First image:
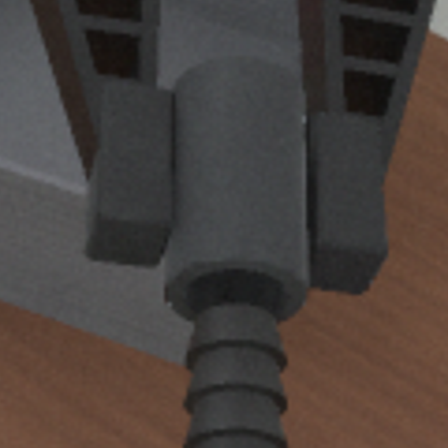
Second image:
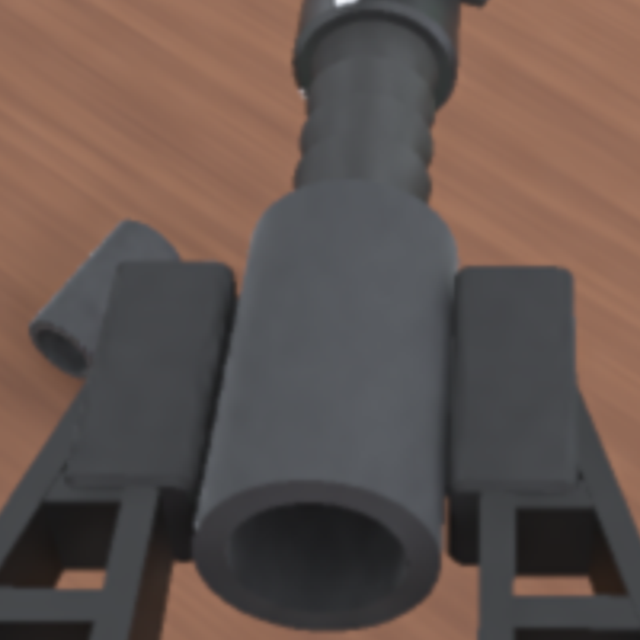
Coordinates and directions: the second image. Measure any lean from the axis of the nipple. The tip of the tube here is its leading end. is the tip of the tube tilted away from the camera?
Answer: no
